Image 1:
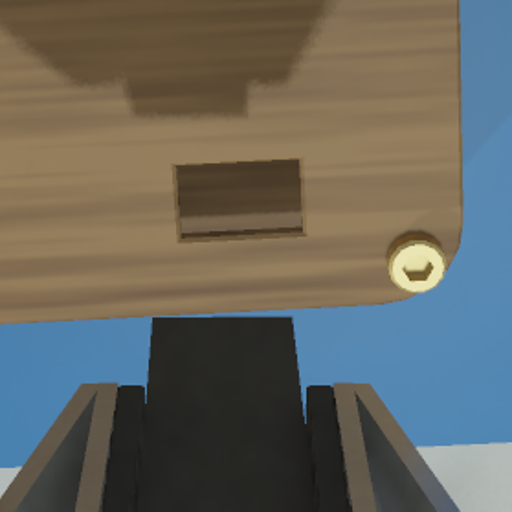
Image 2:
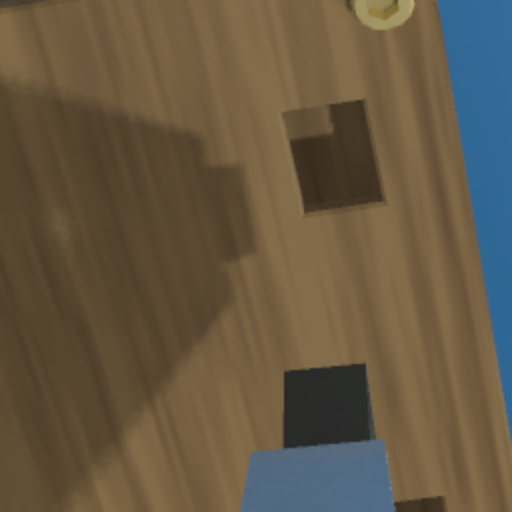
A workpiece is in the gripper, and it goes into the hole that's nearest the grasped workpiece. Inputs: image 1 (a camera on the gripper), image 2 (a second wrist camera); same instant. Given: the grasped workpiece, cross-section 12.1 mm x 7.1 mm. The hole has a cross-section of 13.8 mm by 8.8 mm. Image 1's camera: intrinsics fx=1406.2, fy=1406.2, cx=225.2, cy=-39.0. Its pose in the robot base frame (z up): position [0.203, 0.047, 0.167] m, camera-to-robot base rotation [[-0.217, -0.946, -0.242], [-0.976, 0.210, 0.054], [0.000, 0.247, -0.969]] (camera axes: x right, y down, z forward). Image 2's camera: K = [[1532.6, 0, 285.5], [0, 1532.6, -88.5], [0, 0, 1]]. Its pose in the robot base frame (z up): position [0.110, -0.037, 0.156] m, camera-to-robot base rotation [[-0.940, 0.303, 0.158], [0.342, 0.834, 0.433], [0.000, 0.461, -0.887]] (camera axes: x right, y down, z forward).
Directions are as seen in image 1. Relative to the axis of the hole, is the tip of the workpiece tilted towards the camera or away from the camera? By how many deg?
0°
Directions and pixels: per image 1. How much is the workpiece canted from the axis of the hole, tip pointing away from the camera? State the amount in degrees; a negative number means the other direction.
0
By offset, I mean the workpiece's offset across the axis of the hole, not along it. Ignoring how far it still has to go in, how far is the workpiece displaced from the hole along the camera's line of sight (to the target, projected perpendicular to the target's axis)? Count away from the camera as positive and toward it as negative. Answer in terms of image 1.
-1.2 mm
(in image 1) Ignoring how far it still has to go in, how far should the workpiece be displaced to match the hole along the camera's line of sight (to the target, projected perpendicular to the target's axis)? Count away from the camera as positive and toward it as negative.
+1.2 mm
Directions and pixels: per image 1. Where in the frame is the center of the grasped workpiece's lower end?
(222, 354)
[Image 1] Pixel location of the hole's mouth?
(239, 200)
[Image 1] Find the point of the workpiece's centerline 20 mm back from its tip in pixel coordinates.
(225, 495)
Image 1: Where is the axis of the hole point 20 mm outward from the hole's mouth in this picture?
(241, 284)
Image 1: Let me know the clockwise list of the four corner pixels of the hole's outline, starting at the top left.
(175, 166), (299, 160), (303, 233), (180, 239)
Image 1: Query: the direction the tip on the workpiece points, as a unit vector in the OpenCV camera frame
[-0.01, -0.25, 0.97]
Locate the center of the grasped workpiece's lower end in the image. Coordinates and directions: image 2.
(332, 418)
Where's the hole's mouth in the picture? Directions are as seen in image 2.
(333, 159)
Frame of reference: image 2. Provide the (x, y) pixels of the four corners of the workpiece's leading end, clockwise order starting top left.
(283, 371), (365, 363), (379, 464), (301, 471)
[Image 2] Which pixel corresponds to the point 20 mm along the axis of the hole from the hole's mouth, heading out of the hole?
(338, 284)
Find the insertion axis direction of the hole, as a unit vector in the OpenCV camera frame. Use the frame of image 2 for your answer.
[0.00, -0.46, 0.89]
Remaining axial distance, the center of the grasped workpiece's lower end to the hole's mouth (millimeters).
35.2 mm
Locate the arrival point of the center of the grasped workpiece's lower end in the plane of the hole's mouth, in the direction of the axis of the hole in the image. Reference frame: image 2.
(323, 174)
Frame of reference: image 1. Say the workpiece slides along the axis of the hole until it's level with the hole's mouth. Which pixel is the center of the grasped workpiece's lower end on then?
(223, 190)
